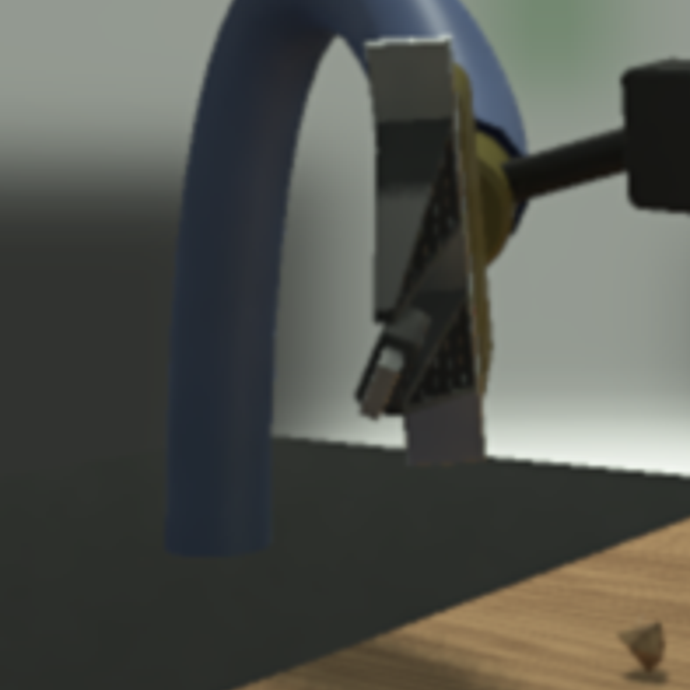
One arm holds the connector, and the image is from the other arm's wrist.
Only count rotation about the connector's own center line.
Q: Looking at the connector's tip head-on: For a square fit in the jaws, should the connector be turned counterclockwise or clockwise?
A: counterclockwise
